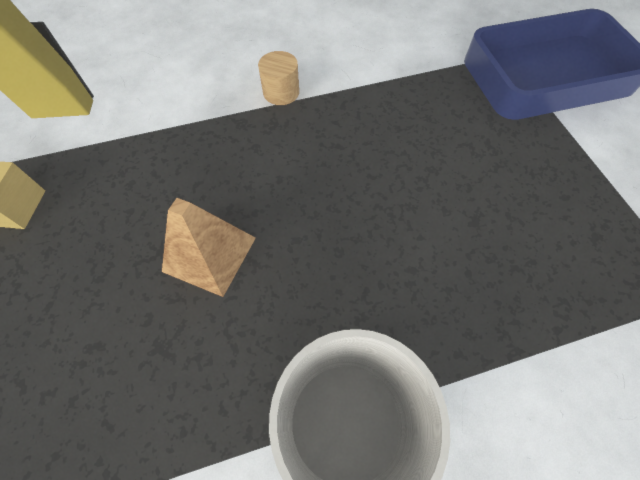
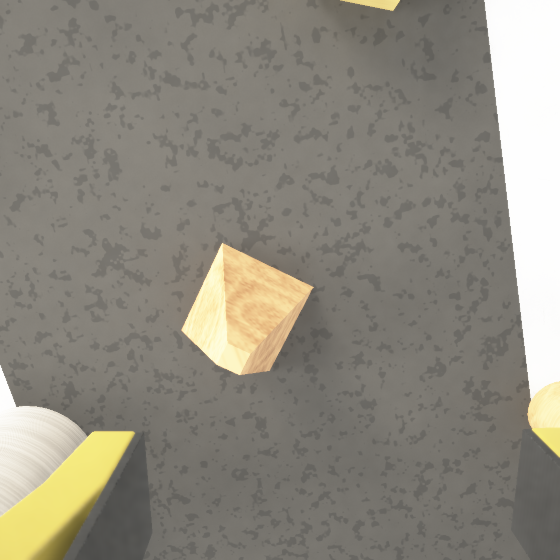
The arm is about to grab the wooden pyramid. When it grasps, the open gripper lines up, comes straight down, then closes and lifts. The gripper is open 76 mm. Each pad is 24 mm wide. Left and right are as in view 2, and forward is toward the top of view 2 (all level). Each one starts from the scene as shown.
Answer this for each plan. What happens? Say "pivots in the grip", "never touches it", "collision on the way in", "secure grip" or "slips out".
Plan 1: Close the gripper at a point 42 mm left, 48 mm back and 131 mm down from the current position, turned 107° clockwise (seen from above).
collision on the way in
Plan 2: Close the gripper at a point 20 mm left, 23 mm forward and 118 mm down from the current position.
never touches it
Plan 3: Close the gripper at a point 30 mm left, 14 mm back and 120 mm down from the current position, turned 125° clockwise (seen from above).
secure grip
